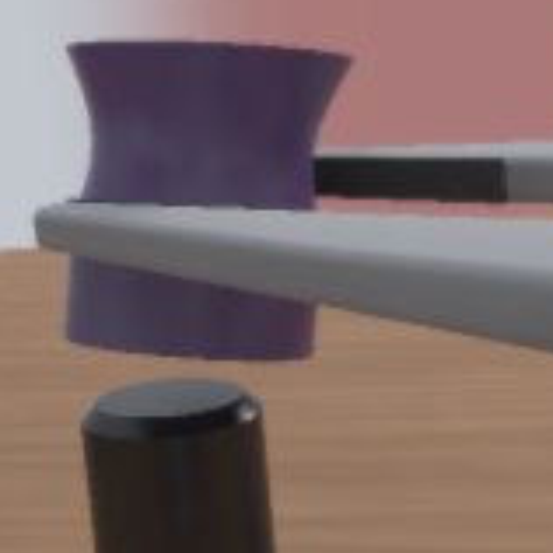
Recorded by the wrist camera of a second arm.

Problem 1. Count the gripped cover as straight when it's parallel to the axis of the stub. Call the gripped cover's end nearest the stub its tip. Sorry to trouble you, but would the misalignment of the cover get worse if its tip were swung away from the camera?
No

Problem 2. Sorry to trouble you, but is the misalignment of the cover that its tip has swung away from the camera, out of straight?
No

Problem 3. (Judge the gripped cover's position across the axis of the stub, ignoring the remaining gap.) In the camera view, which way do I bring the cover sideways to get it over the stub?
To the left

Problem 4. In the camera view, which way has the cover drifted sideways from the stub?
To the right

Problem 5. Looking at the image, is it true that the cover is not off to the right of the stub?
No

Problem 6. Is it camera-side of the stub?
Yes.

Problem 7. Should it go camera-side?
No.

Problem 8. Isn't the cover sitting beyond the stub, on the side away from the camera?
No

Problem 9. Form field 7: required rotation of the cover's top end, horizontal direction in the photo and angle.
Left, 10°

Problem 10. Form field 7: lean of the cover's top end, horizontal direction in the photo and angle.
Right, 10°

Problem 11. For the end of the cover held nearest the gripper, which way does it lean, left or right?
right
